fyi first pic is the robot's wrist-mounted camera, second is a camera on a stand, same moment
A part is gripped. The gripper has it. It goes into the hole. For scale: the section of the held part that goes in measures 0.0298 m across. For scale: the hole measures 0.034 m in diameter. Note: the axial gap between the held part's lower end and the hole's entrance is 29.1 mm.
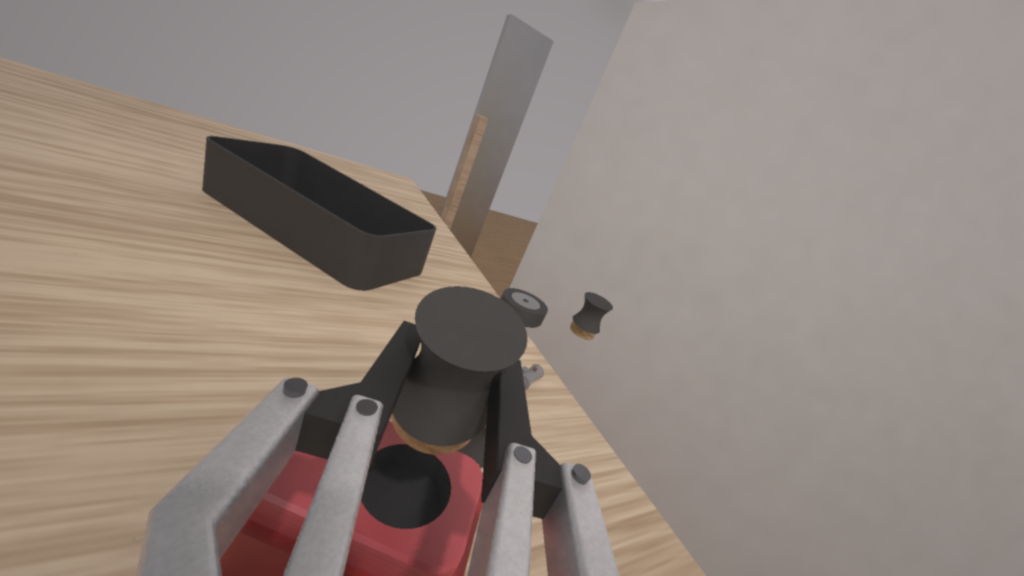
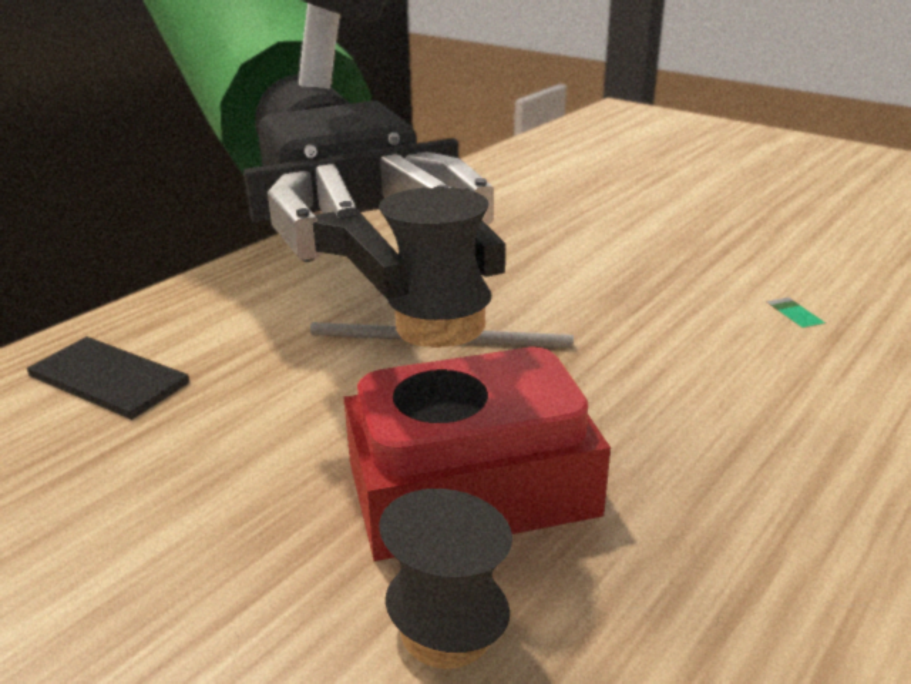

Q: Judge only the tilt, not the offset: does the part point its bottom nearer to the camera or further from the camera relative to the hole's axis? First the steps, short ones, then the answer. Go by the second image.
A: If it were straight, the part would be seen about 60° from end-on
It's seen about 65° from end-on
Its rear end leans 65 - 60 = 5° further from the camera, so its bottom points nearer to the camera
Answer: nearer
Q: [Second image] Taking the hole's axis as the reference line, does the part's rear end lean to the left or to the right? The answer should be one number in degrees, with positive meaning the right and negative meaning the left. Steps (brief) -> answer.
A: Bottom at [441, 328]
30 mm back along its center line: [435, 243]
If it were straight, that would be at [439, 246]
The difference has a component of 3.2 px to the left
At about 3.16 px/mm, that's 3.2 / 3.16 = 1.0 mm
Its rear end leans asin(1.0 / 30) = 2° that way, so its bottom points to the right
Answer: -2
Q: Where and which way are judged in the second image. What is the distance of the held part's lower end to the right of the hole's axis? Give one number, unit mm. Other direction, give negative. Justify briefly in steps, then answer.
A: Bottom at [441, 328], hole at [440, 395]
Gap along the axis ≈ 29.1 mm
Pushed straight in, it lands at [443, 400]
Its miss has a component of 2.6 px to the right
Scale that way ≈ 2.83 px/mm
Offset = 2.6 / 2.83 = 0.9 mm
Answer: +0.9
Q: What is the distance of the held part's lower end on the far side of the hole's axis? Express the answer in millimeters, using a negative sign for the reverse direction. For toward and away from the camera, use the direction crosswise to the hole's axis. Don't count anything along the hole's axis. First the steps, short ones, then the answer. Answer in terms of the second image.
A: The second image: bottom at [441, 328], hole at [440, 395]
The first image: bottom at [434, 417], hole at [406, 482]
Let g be the gap along the axis, d the offset away from the second image's camera, and s the offset to the right in the second image
s ≈ 0.9 mm
In the second image it looks 22.0 mm out along the axis: 0.83 g + 0.56 d = 22.0
In the first image it looks 21.0 mm out along the axis: 0.62 g - 0.75 d + 0.23 s = 21.0
Solving: g = 29.0 mm, d = -3.7 mm
Answer: -3.7
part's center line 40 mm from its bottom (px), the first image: [471, 330]
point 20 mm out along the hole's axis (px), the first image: [422, 443]
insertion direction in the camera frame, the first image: [-0.38, 0.85, 0.37]
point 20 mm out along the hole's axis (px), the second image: [439, 346]
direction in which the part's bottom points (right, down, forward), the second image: [0.05, 0.90, 0.43]
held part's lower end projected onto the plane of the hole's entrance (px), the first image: [410, 474]
